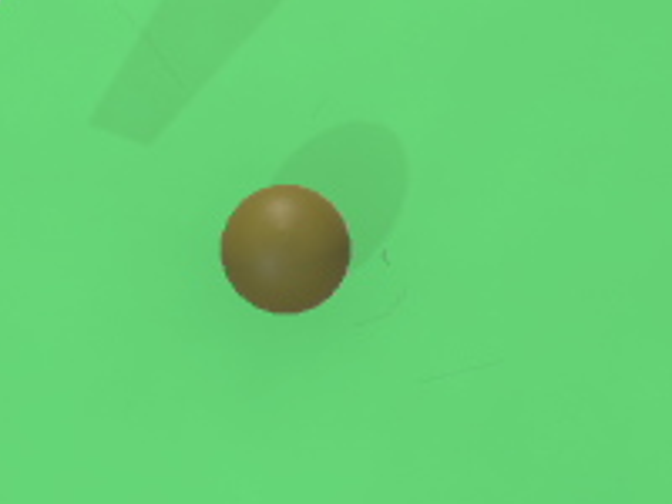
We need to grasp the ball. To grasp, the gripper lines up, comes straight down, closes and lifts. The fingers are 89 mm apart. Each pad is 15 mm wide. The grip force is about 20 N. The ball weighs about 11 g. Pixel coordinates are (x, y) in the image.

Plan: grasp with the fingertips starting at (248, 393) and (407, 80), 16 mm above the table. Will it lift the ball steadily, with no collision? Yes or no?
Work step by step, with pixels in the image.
Way in: clear.
The fingers overlap it by 16 mm from their tips.
Width at the pads: 31 mm
Once gripped, the pads press on it about 10° from head-on.
Weight: about 11 g
Center of mass: (285, 249), 8 mm horizontally from the middle of where it's gripped
The pads can hold that.
Answer: Yes
